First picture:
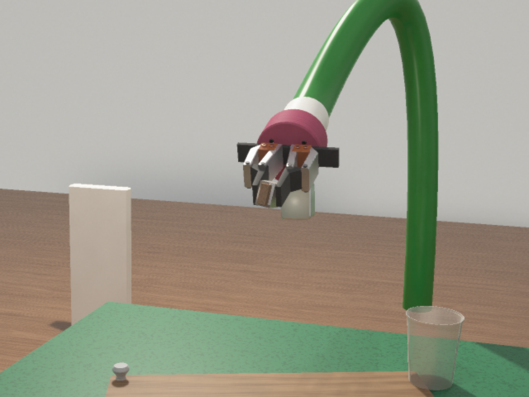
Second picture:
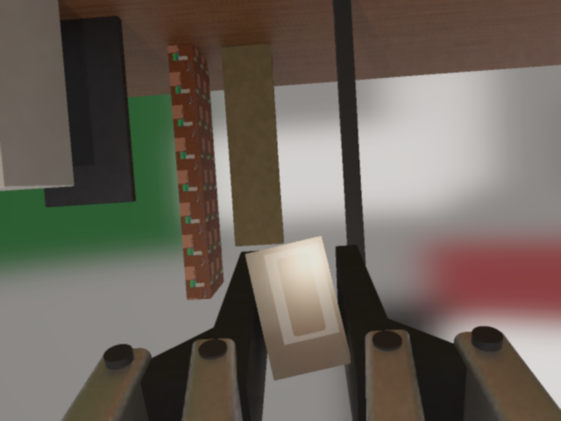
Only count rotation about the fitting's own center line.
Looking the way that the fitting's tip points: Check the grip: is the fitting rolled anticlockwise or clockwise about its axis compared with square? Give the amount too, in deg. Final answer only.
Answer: 10° anticlockwise

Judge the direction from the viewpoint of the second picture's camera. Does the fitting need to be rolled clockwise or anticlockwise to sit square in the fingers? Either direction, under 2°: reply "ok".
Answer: Clockwise

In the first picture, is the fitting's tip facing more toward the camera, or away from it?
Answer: Toward
